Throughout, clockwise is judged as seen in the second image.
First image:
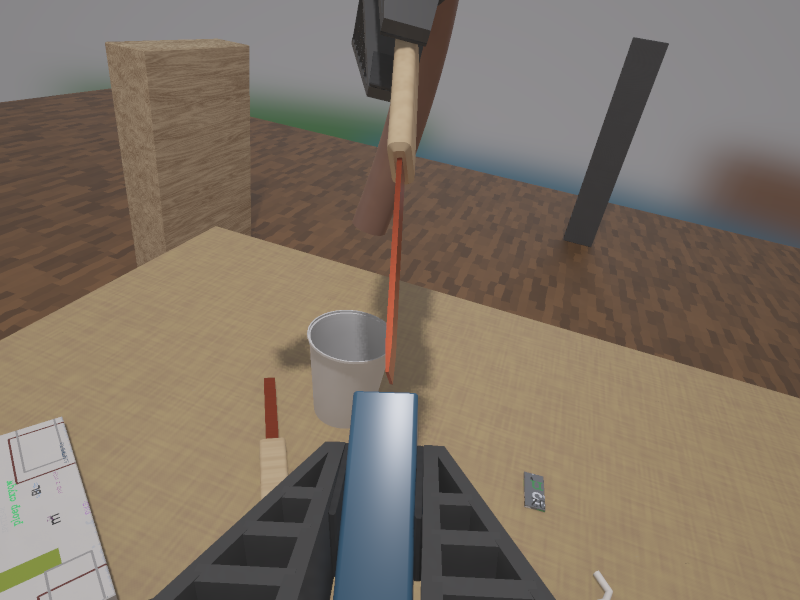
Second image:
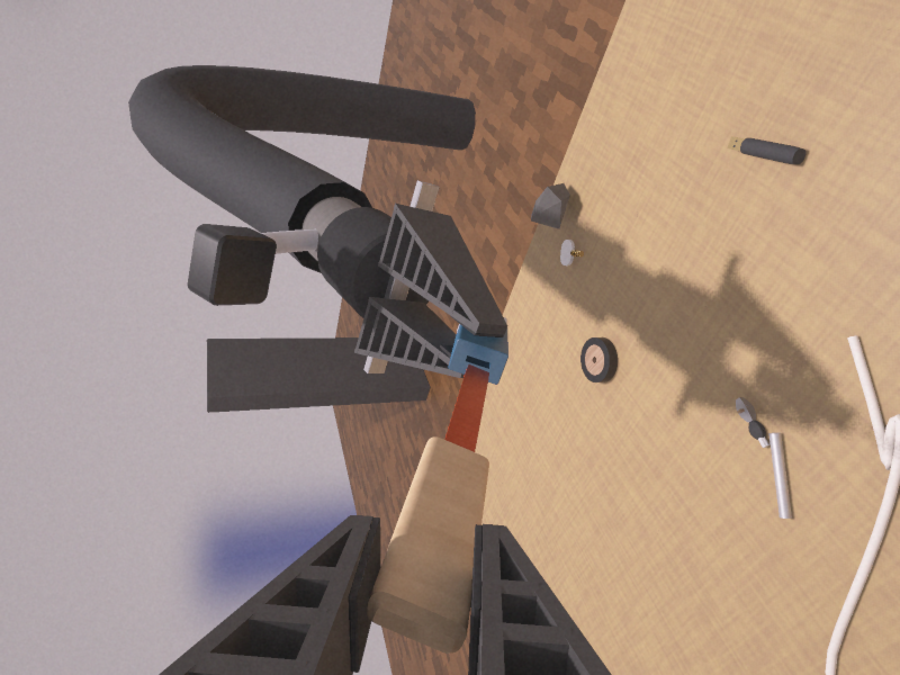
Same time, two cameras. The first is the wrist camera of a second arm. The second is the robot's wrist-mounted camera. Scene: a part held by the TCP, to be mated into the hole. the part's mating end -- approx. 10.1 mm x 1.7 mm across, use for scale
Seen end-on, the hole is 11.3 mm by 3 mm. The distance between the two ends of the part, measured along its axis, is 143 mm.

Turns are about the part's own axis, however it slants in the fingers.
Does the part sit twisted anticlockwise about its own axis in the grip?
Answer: No
